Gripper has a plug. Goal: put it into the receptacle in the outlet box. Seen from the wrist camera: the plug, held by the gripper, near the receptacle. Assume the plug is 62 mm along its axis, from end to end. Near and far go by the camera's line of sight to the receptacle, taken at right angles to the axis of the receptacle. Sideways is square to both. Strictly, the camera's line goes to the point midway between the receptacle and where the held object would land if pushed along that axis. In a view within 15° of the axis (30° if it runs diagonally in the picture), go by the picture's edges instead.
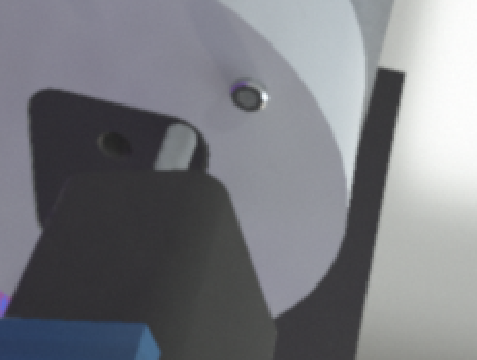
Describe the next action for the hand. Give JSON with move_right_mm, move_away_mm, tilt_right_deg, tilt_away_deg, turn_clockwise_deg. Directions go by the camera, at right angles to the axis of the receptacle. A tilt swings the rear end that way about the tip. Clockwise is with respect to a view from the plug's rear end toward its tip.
{"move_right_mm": -11.8, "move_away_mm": 12.8, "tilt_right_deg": 0, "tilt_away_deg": 1, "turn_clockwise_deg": 19}
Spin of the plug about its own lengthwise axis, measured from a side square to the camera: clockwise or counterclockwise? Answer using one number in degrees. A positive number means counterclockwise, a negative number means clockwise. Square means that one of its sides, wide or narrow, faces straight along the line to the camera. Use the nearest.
29
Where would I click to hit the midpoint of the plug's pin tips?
(199, 185)
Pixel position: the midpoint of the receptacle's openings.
(115, 190)
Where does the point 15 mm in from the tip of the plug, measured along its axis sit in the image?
(175, 259)
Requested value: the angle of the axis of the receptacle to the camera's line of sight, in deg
49
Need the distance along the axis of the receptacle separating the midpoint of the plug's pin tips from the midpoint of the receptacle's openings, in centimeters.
0.4
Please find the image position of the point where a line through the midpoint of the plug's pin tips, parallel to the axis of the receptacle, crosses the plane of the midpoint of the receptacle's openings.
(206, 165)
